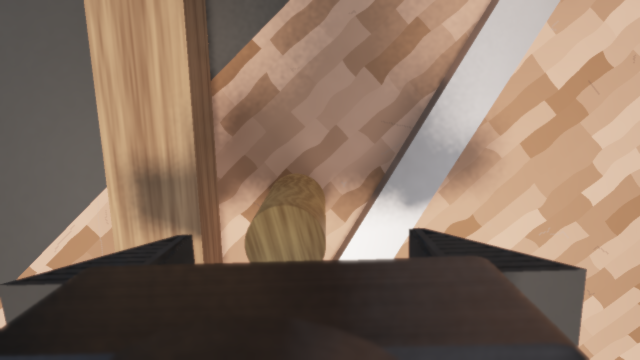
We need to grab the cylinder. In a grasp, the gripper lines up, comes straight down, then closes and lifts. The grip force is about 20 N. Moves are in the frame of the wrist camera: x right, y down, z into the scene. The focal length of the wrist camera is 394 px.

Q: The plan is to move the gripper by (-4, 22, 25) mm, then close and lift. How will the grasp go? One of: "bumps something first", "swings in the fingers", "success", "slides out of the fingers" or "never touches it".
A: never touches it
